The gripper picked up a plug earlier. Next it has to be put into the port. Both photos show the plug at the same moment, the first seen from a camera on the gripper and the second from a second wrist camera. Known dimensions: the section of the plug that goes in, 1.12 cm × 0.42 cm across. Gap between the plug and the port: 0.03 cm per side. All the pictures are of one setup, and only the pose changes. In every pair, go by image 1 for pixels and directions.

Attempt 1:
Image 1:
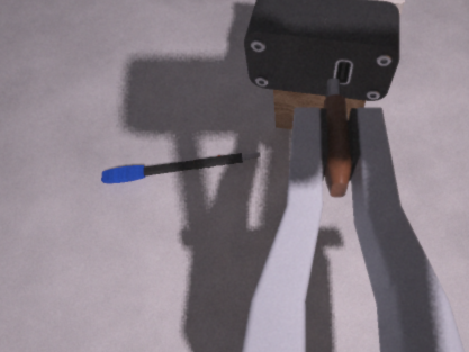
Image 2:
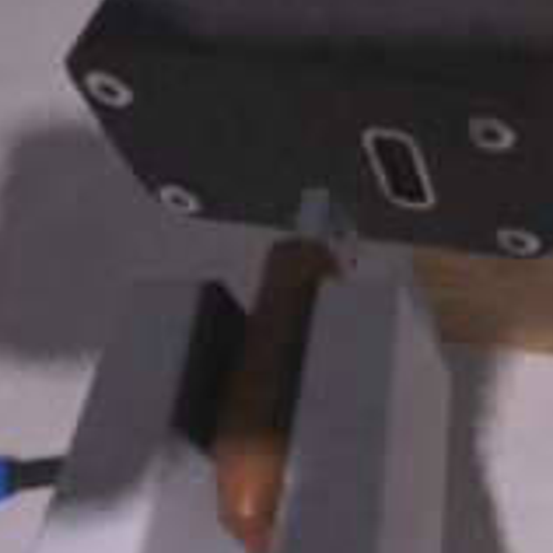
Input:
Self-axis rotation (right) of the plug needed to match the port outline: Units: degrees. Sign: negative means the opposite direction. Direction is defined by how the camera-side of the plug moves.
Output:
1

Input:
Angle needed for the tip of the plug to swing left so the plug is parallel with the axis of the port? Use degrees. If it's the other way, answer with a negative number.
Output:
-8

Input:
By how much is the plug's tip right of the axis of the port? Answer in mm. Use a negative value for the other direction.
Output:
-3

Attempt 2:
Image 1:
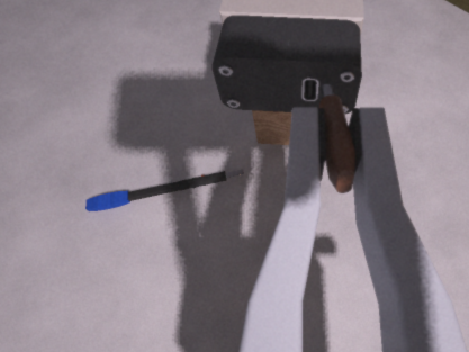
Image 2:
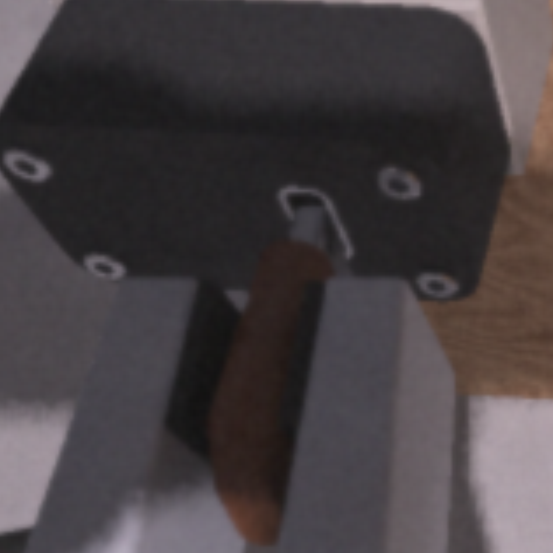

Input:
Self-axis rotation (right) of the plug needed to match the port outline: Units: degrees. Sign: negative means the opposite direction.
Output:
0

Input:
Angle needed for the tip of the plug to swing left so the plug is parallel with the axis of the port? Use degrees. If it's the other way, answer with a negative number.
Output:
-9

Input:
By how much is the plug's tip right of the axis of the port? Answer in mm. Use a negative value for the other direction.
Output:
6

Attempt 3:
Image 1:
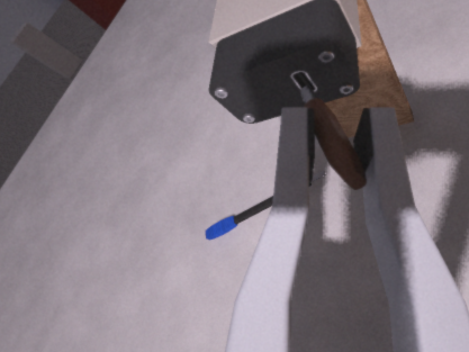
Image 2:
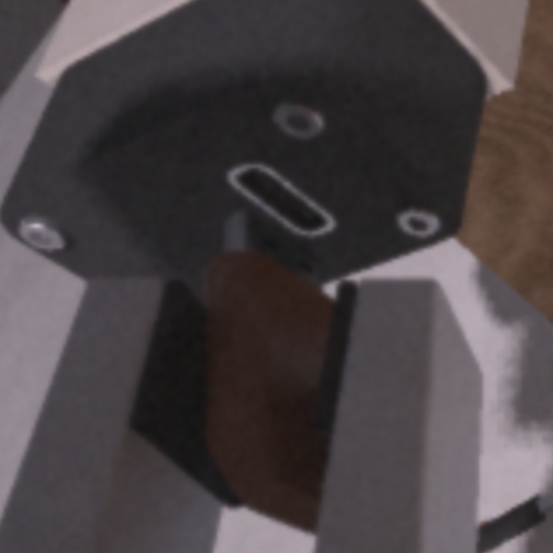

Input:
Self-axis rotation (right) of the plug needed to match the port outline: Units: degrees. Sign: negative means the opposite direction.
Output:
3

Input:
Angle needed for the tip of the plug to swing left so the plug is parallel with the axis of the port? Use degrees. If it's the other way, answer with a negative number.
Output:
-20

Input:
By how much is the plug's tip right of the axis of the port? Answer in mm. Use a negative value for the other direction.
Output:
2

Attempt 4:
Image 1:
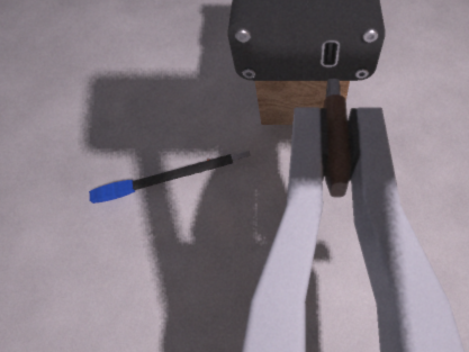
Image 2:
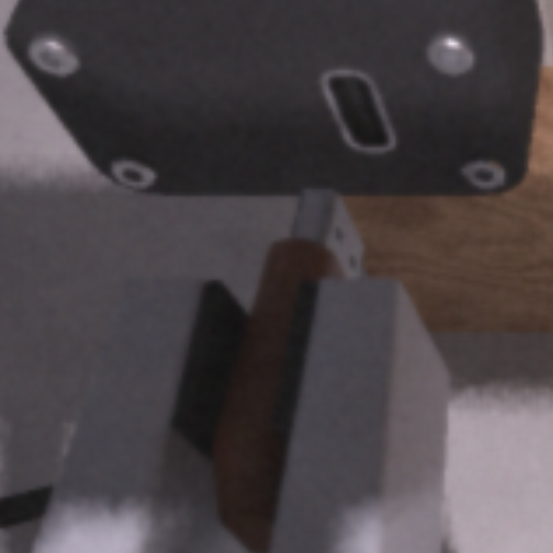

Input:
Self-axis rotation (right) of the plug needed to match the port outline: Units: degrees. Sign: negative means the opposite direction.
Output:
0

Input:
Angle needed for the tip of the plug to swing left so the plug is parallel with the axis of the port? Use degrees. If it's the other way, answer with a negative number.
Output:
0

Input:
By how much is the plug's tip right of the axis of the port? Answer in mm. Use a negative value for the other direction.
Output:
0
